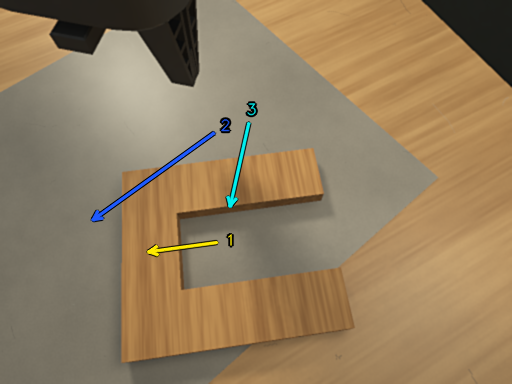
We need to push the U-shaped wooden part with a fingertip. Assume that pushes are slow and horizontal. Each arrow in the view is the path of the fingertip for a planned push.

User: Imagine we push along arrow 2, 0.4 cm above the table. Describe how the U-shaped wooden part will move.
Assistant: It slides, and turns counterclockwise by about 20° (seen from above).

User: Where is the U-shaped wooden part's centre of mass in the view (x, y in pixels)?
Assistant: (217, 247)
